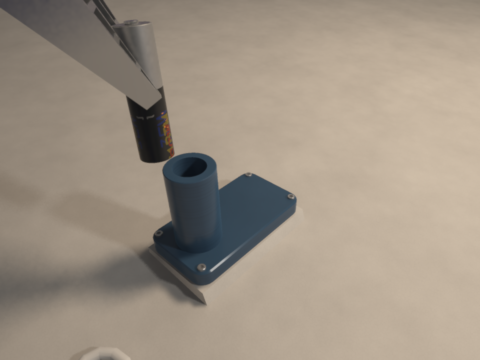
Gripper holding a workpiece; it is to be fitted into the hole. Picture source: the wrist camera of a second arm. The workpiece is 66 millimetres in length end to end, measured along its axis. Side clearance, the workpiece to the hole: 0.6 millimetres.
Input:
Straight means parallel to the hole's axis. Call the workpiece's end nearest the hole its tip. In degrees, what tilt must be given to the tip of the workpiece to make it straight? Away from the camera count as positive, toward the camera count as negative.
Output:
+8°
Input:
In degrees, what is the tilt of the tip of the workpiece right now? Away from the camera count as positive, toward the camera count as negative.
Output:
-8°
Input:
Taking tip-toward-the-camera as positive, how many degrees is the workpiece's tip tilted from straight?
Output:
8 degrees
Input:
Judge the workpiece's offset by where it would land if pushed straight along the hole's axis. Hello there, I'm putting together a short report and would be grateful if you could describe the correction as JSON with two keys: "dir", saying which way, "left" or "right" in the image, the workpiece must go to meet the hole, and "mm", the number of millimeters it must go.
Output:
{"dir": "right", "mm": 15.9}
